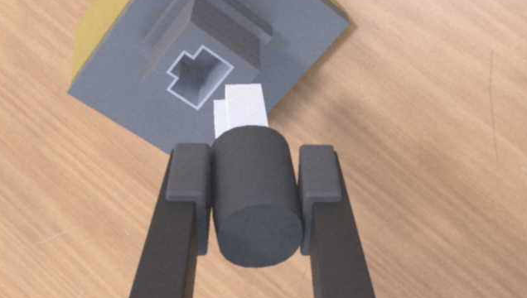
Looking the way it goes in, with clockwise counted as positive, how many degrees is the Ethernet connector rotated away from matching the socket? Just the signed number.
-37.3
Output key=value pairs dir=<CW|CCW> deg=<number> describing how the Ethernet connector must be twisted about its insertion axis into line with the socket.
dir=CW deg=37.3
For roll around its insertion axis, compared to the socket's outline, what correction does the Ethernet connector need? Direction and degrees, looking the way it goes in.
Clockwise 37.3°
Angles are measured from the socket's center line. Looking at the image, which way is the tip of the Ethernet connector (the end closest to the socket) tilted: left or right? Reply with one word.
left
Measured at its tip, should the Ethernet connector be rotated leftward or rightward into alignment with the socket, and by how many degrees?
Rightward, 5.9°
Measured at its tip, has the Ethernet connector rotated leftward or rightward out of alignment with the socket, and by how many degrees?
Leftward, 5.9°
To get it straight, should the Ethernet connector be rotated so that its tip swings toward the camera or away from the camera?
Away from the camera
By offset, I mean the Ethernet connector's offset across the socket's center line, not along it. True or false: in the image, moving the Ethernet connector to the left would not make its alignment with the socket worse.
True
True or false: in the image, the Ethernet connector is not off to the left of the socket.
True
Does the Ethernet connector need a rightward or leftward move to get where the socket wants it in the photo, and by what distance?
Leftward, 9.0 mm
